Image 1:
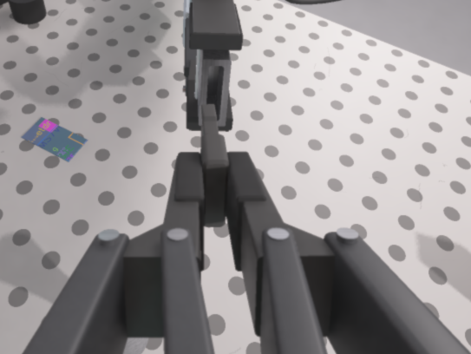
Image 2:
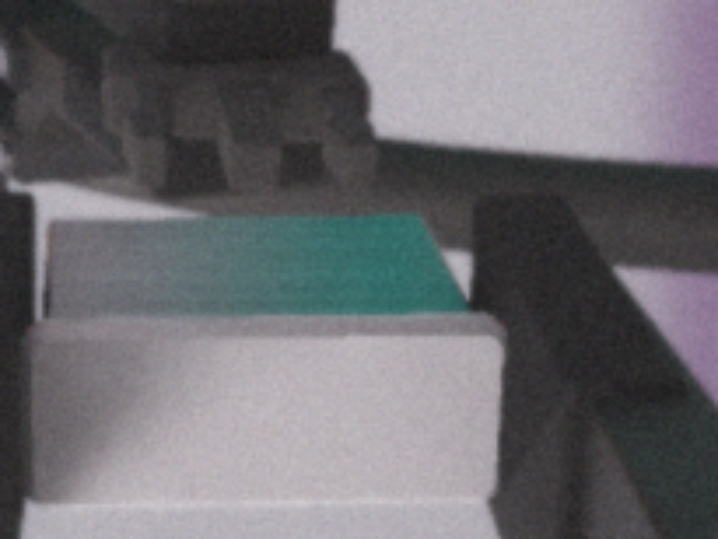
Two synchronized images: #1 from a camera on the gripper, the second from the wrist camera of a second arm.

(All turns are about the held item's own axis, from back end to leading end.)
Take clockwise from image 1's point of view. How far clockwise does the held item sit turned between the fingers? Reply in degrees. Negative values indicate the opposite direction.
0
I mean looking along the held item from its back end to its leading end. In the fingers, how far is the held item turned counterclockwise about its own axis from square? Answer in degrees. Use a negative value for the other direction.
0
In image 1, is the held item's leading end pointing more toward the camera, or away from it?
Away
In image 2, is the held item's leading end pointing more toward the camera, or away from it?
Toward
